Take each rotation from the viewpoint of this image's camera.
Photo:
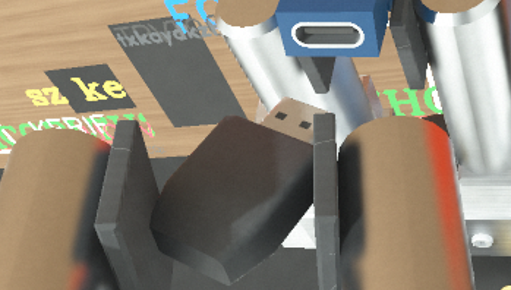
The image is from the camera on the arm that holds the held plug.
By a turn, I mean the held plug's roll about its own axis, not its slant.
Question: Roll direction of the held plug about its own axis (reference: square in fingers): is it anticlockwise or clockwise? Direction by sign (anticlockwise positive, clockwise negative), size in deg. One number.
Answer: 8
